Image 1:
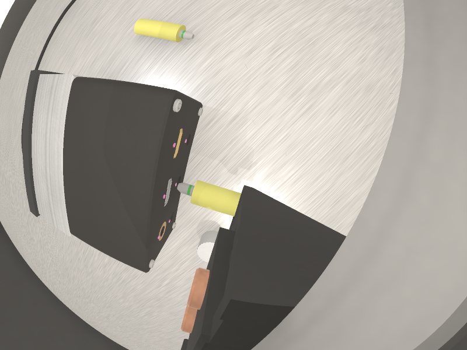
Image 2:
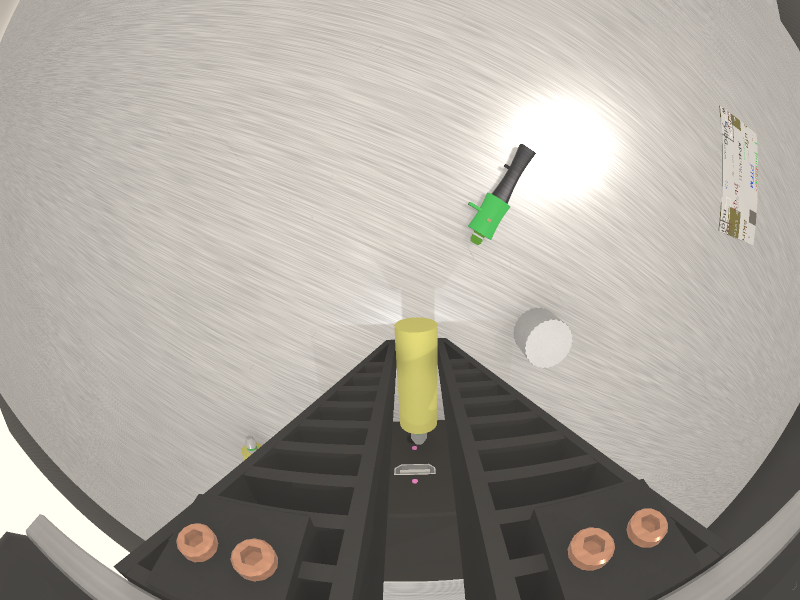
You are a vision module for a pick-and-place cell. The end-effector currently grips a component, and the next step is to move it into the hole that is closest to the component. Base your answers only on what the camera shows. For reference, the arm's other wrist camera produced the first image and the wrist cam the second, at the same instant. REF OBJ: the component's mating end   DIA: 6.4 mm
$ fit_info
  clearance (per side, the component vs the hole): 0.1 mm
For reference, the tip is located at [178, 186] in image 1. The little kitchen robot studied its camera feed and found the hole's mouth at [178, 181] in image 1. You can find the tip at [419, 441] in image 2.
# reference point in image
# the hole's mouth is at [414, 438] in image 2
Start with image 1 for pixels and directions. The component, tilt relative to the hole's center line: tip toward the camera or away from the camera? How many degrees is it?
0 degrees
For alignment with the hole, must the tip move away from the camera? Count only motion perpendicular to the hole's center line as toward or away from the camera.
yes
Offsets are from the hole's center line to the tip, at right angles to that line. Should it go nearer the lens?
No
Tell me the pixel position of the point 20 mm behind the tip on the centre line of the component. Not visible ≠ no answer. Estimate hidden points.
[210, 196]
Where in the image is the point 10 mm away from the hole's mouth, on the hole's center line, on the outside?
[194, 186]
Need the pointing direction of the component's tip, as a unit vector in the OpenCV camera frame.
[-0.95, -0.30, -0.07]
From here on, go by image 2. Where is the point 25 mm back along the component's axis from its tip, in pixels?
[417, 391]
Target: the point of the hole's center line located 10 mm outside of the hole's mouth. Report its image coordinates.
[413, 419]
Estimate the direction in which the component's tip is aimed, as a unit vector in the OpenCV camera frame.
[0.04, 0.96, 0.28]
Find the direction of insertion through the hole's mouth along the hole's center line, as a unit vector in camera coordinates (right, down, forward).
[0.04, 0.96, 0.28]
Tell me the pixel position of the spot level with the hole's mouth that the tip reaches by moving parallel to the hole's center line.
[419, 443]
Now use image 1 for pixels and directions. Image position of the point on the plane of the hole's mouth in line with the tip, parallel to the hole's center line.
[176, 185]
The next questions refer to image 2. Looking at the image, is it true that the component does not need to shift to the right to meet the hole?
Yes
